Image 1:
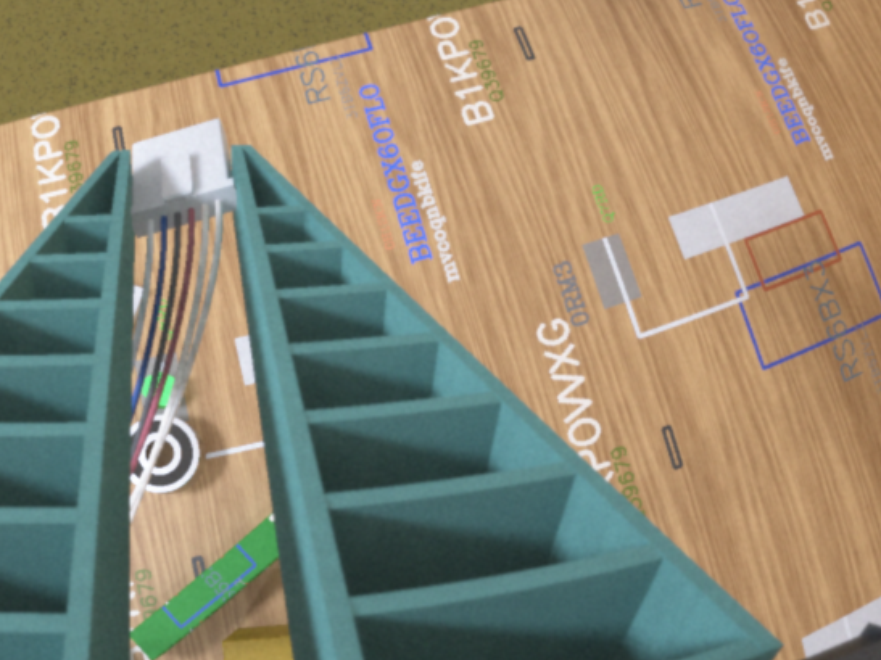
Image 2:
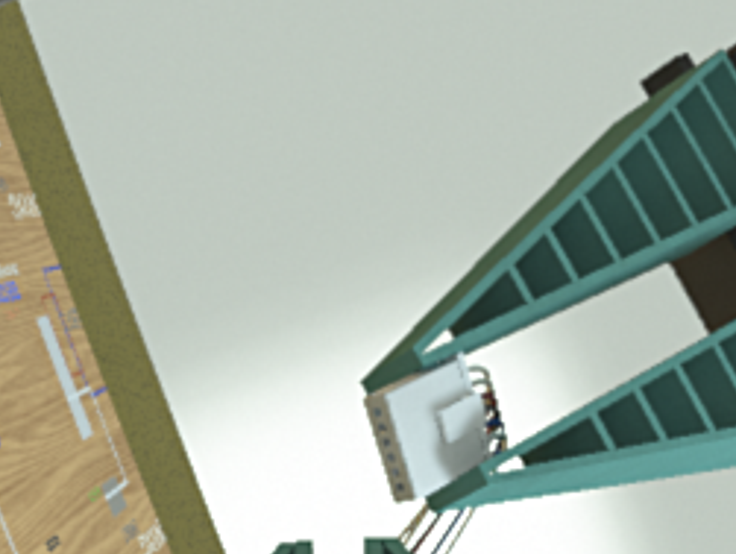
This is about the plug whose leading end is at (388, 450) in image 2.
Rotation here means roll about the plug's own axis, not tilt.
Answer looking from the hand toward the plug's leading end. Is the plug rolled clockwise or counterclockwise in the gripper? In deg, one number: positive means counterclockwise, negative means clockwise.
+16
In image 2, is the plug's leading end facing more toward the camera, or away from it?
Toward
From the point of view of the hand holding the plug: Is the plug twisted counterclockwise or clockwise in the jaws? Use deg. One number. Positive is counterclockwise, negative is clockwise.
+16
